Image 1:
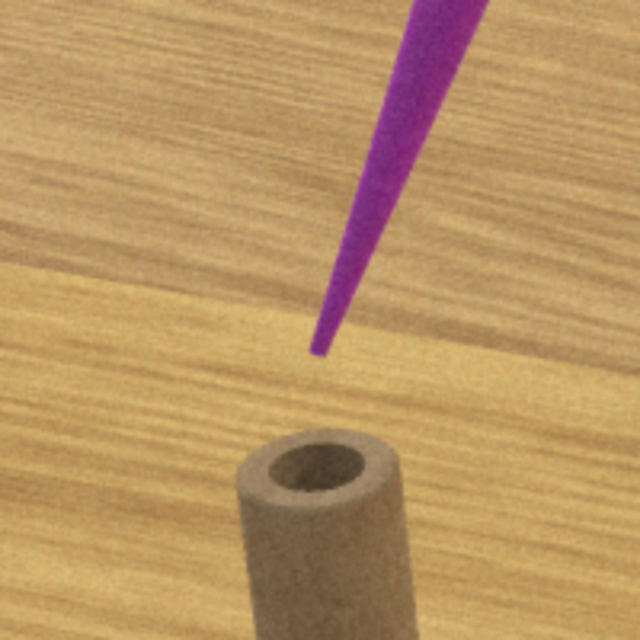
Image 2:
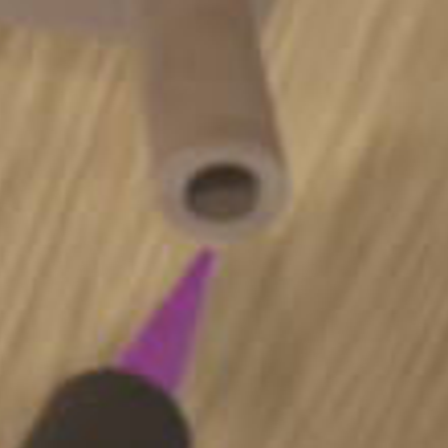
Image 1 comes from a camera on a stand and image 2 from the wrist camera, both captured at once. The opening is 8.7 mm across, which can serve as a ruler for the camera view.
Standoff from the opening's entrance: 10 mm
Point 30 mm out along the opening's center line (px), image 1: [281, 168]
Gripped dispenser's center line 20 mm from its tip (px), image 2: [175, 318]
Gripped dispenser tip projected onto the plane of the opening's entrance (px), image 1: [328, 452]
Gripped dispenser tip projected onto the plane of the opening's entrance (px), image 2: [197, 191]
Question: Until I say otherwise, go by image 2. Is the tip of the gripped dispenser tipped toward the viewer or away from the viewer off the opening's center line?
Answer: Away
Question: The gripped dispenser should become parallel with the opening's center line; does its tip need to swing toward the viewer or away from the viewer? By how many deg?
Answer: Toward, 25°
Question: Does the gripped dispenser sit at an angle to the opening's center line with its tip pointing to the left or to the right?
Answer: Right
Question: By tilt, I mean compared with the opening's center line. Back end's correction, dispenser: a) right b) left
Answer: a
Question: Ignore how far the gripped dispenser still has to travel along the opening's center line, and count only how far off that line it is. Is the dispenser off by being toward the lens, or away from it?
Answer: Toward the lens, 1 mm.
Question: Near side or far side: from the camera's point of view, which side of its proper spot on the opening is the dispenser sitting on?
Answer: Near side
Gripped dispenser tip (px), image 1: [317, 353]
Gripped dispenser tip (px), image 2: [207, 253]
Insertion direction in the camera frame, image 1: [0.02, 0.87, 0.50]
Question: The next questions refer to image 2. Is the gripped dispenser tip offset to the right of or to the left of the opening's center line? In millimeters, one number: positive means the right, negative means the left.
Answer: -3
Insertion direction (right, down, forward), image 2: [0.03, -0.60, 0.80]
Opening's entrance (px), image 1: [317, 467]
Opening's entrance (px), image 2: [222, 193]
